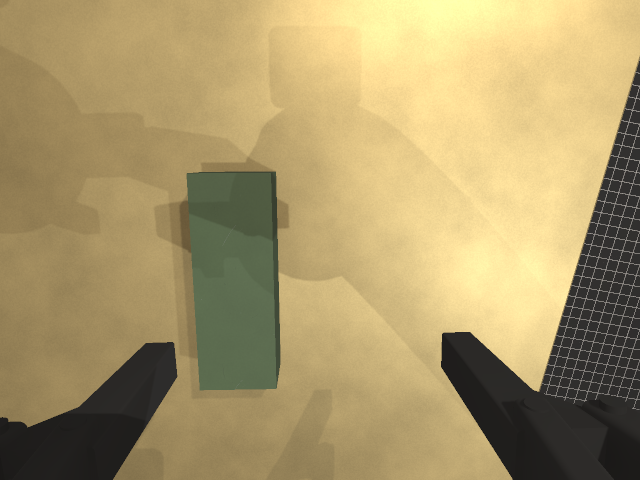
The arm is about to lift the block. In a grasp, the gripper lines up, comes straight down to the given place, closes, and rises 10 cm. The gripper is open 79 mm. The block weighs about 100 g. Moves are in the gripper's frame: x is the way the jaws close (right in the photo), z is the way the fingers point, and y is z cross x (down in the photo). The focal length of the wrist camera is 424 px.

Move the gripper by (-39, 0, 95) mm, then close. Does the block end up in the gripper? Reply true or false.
true

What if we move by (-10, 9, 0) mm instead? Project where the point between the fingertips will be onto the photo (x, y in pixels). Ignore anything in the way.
(276, 383)
